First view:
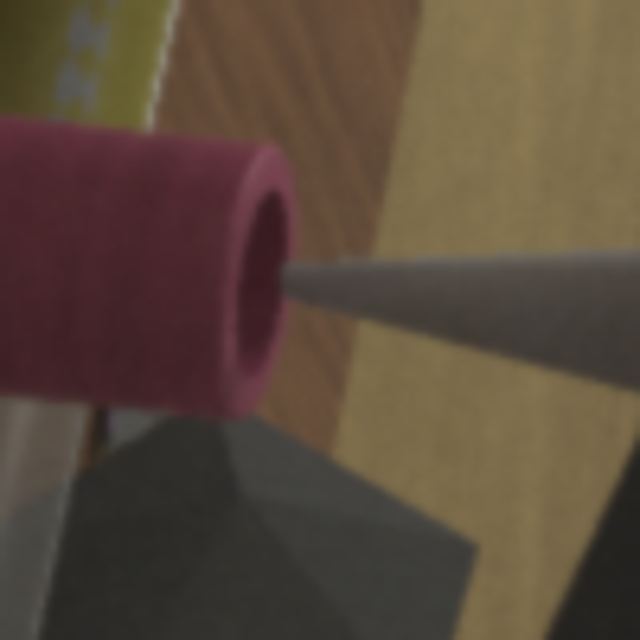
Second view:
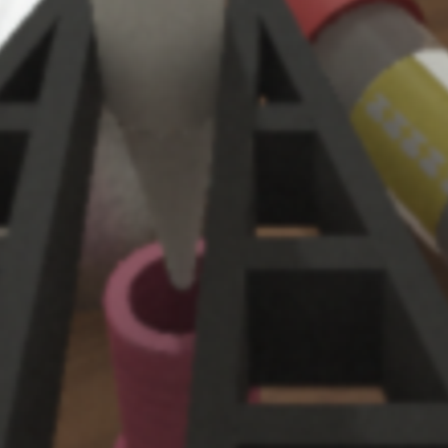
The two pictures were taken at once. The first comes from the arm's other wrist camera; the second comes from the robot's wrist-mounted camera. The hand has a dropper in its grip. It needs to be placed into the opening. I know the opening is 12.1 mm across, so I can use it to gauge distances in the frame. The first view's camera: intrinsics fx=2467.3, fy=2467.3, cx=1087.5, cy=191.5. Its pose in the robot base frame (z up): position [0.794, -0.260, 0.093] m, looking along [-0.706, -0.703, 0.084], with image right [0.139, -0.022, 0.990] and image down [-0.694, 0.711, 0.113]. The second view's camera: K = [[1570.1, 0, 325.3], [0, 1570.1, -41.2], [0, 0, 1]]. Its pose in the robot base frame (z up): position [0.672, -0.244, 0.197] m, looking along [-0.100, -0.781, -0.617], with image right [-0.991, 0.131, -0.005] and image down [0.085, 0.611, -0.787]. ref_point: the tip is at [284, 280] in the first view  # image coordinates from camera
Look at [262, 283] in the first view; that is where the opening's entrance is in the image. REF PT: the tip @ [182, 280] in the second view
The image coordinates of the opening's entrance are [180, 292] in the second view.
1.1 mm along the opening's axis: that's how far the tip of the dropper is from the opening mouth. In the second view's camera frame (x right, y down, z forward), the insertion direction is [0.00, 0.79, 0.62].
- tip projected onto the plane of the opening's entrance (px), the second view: [183, 287]
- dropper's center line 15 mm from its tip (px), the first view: [525, 307]
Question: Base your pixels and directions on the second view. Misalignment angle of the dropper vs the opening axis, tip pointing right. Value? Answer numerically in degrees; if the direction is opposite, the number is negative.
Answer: 0
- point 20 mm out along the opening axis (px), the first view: [584, 318]
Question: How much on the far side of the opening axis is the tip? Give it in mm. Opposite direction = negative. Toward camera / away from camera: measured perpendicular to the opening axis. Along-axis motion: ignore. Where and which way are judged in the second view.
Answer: +0.7
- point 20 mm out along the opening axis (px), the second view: [168, 169]
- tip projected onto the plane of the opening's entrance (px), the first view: [266, 278]
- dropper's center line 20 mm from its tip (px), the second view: [171, 156]
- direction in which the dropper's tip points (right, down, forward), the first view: [-0.99, -0.11, -0.09]
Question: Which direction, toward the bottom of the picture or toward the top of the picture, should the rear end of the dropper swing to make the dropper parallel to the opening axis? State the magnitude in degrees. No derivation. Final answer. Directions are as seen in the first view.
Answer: 0 deg
